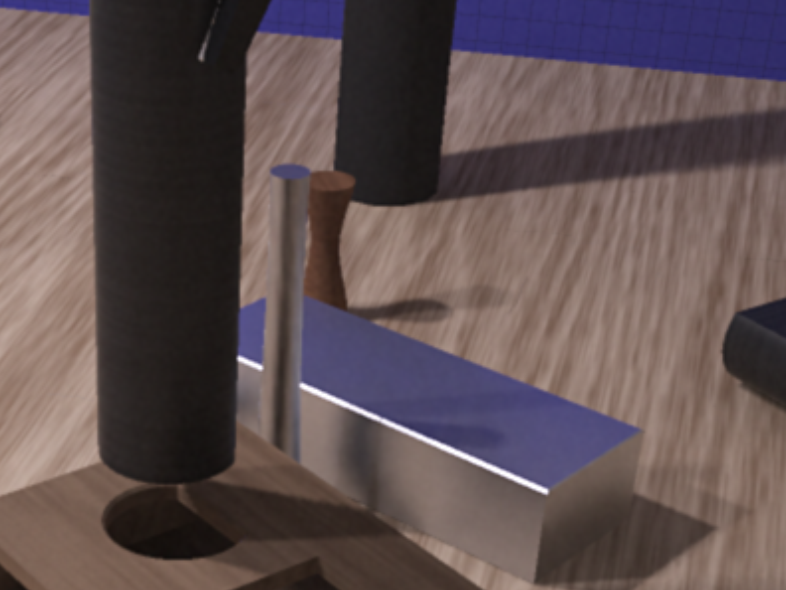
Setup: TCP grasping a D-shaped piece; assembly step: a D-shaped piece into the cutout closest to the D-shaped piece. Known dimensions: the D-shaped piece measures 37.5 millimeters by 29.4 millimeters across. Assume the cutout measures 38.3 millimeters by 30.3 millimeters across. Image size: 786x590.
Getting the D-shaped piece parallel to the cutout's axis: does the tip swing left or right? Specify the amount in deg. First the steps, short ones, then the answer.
Tip at [168, 448]
50 mm back along its center line: [169, 273]
If it were straight, that would be at [169, 273]
The difference has a component of 0.0 px left
At about 4.01 px/mm, that's 0.0 / 4.01 = 0.0 mm
Its top leans asin(0.0 / 50) = 0° that way
Answer: 0 deg

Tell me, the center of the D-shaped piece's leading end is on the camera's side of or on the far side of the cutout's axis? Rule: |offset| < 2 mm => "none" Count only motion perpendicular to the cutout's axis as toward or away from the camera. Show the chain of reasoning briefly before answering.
Tip at [168, 448], cutout at [176, 519]
Gap along the axis ≈ 18.3 mm
Pushed straight in, it lands at [168, 507]
Its miss has a component of 11.8 px away from the camera
Scale that way ≈ 1.97 px/mm
Offset = 11.8 / 1.97 = 6.0 mm
Answer: Far side

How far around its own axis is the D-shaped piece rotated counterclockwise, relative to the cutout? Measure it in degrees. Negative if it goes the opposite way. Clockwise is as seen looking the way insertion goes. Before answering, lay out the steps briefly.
Across its tip, its midline runs from [122, 464] to [213, 433]
Matched to the cutout, that would run from [122, 464] to [213, 433]
So it's rolled about 0°
Answer: 0
